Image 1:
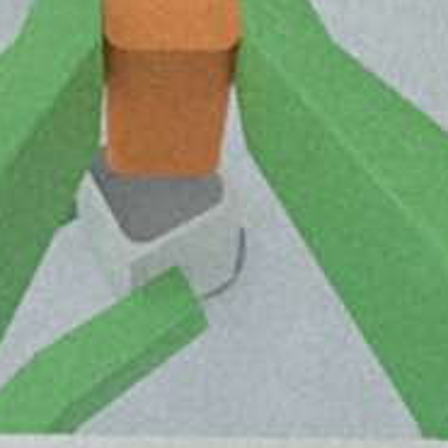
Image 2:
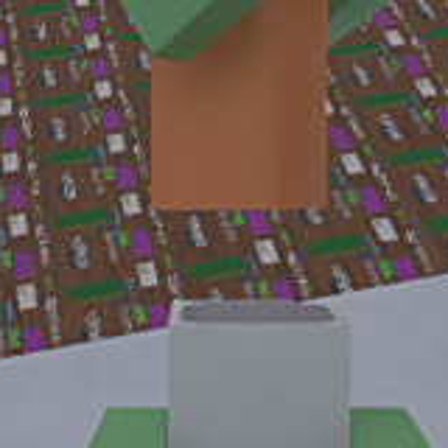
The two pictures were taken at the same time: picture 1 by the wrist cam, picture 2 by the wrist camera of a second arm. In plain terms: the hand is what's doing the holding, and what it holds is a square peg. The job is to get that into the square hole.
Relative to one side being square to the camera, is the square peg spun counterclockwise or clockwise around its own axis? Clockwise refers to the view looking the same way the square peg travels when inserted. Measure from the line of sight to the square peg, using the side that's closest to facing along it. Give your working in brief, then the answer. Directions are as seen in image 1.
Across its tip, its midline runs from (107,122) to (218,124)
Square to the camera, that would run from (107,119) to (219,127)
So it's rolled about 4° counterclockwise
Answer: Counterclockwise
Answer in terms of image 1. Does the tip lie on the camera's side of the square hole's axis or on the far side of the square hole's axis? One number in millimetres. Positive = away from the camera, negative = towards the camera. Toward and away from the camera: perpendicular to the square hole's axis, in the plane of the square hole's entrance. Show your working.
Image 1: tip at (163,123), square hole at (155,175)
Image 2: tip at (239,208), square hole at (256,312)
Let g be the gap along the axis, d the offset away from image 1's camera, and s the offset to the right in image 1
s ≈ 1.2 mm
In image 1 it looks 7.4 mm out along the axis: 0.41 g + 0.91 d - 0.01 s = 7.4
In image 2 it looks 11.9 mm out along the axis: 0.99 g + 0.06 d + 0.12 s = 11.9
Solving: g = 11.7 mm, d = 2.9 mm
Answer: 2.9
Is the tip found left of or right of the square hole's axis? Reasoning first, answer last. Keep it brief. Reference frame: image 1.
Tip at (163,123), square hole at (155,175)
Gap along the axis ≈ 11.7 mm
Pushed straight in, it lands at (162,158)
Its miss has a component of 7.7 px right
Scale that way ≈ 6.52 px/mm
Offset = 7.7 / 6.52 = 1.2 mm
Answer: Right
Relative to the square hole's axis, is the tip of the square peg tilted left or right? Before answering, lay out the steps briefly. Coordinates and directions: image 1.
Tip at (163,123)
30 mm back along its center line: (170,6)
If it were straight, that would be at (163,10)
The difference has a component of 7.5 px right
At about 8.06 px/mm, that's 7.5 / 8.06 = 0.9 mm
Its back end leans asin(0.9 / 30) = 2° that way, so its tip points left
Answer: Left
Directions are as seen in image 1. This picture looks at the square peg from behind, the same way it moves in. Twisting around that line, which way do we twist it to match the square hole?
Counterclockwise.
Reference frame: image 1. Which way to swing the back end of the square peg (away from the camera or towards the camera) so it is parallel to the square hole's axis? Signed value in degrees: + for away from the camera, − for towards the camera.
-1
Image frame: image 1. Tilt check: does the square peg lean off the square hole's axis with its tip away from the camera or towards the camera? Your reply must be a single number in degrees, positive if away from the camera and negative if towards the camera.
-1
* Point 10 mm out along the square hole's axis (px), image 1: (154,146)
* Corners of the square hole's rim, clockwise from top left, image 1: (79,155), (175,106), (233,196), (133,252)
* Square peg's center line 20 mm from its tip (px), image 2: (239,30)
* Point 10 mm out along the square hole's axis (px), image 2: (256,224)
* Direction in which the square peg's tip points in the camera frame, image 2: [0.00, 0.99, 0.12]
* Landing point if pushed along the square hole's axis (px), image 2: (239,309)
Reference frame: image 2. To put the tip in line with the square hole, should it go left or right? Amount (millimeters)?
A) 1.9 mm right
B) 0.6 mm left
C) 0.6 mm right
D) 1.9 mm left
A
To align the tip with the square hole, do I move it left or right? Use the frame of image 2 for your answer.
Right
